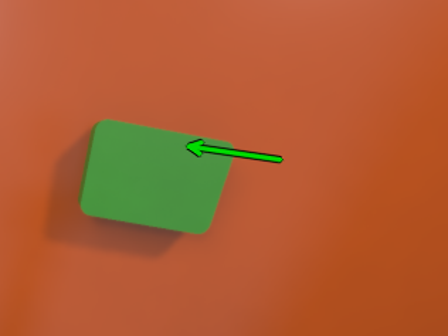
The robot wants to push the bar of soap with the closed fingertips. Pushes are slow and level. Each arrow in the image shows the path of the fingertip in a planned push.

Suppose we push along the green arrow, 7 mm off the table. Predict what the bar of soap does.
It slides, and turns counterclockwise by about 15° (seen from above).
